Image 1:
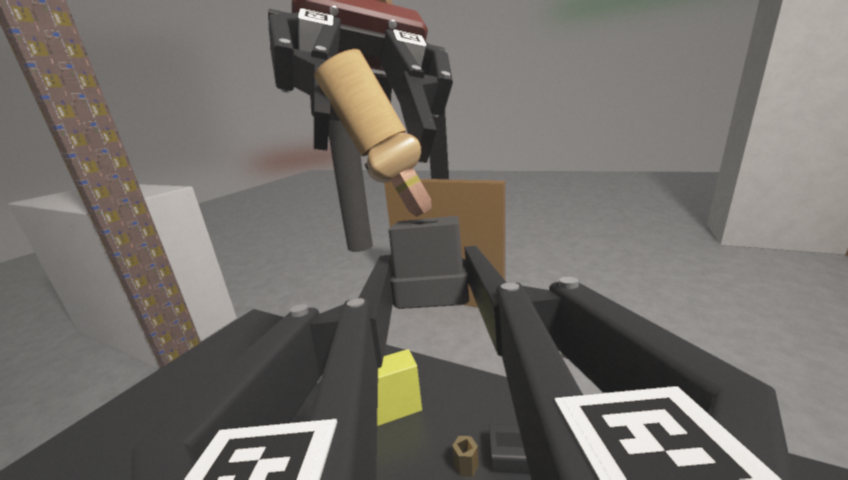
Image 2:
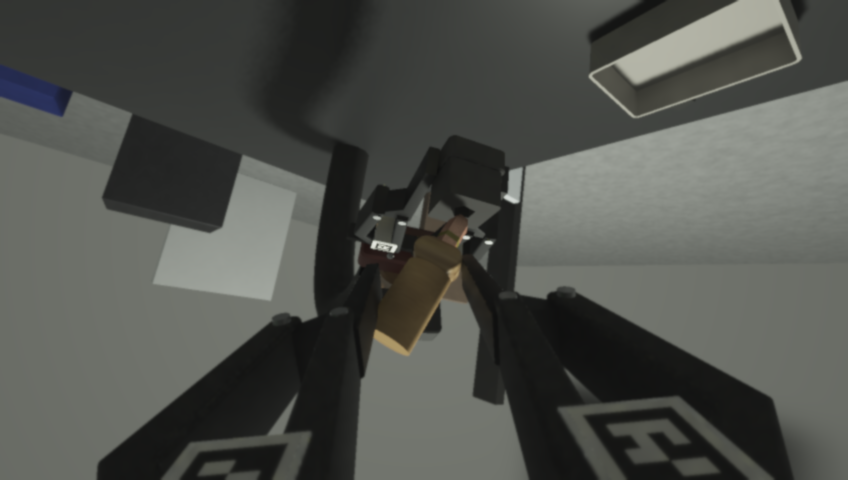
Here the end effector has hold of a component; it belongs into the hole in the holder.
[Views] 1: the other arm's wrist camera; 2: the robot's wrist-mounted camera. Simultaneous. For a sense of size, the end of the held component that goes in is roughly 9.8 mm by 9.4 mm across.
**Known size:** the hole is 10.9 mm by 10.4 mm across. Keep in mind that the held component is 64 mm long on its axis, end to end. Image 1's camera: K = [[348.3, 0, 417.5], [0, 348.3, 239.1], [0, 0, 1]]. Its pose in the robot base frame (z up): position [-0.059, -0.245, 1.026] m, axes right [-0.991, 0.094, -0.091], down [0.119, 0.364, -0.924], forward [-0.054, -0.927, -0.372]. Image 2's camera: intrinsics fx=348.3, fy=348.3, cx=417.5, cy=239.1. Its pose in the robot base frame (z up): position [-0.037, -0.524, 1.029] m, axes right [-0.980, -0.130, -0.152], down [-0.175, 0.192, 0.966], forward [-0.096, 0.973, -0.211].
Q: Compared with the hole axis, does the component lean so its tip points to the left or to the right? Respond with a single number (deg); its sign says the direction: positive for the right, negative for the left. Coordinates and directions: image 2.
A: 22
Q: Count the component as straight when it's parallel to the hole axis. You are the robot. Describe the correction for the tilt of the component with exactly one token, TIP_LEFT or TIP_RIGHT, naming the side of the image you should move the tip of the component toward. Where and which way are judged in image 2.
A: TIP_LEFT
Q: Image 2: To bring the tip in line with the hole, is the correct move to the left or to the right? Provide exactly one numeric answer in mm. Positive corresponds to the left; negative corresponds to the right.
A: -0.1
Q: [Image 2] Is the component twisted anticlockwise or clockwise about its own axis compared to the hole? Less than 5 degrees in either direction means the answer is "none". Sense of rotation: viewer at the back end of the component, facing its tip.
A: Anticlockwise
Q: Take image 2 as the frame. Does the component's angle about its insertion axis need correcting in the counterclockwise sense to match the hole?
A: No.
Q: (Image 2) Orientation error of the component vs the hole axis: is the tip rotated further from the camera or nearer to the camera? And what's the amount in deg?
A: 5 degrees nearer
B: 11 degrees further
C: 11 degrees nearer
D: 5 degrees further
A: B
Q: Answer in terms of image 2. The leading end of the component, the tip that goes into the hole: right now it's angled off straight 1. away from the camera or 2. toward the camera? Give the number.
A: 1
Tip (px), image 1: (424,212)
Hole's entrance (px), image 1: (425,222)
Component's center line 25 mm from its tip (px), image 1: (391,156)
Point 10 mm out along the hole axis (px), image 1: (423,196)
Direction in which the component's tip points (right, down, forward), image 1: [0.51, 0.86, 0.10]
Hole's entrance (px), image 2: (462,212)
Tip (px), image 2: (461,219)
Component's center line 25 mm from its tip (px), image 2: (435,261)
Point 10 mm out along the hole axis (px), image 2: (461,231)
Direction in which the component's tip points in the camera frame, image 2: [0.50, -0.72, 0.48]
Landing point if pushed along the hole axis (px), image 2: (462,212)
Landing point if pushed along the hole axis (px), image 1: (425,222)
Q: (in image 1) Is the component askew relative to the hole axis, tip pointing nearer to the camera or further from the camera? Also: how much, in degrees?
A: Nearer, 3 degrees
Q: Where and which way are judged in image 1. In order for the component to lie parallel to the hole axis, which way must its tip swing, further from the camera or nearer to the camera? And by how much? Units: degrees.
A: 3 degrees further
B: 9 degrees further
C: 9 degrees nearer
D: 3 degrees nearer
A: A
